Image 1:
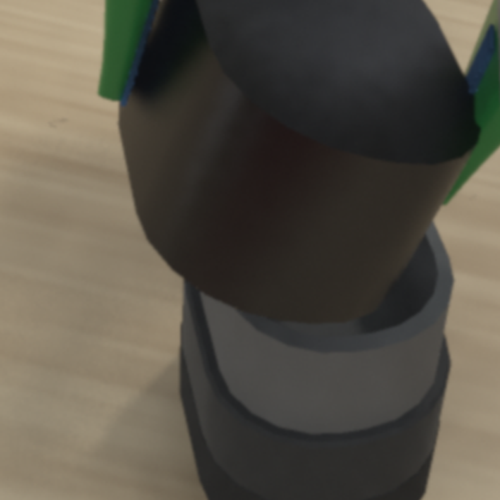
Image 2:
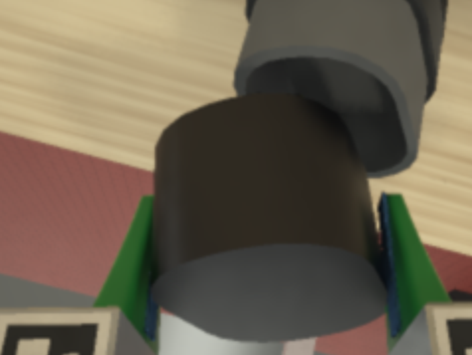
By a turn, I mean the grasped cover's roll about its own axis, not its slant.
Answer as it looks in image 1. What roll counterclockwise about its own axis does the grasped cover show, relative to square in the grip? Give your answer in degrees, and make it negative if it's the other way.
19

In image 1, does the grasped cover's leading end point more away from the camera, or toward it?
Away

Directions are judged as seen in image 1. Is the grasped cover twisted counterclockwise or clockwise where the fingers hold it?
Counterclockwise
